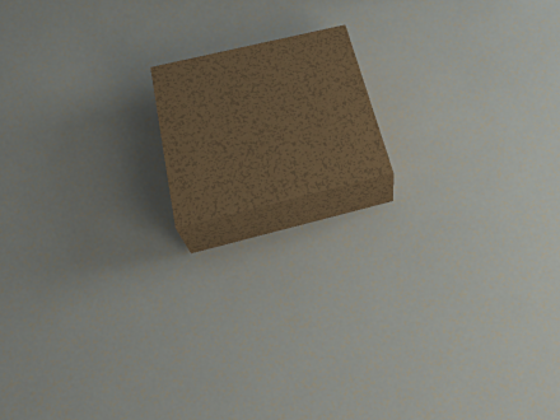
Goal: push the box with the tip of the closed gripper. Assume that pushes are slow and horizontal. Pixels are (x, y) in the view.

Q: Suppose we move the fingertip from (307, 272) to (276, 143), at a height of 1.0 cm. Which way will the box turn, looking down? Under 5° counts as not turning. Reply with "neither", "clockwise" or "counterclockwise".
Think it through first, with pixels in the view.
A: In the view, it goes mostly up.
The center of mass is at (271, 134). Projected to the push's height, it's at (273, 140).
The push's line passes through the center of mass.
Pushing up, through the center of mass, slides it with almost no turn.
Answer: neither
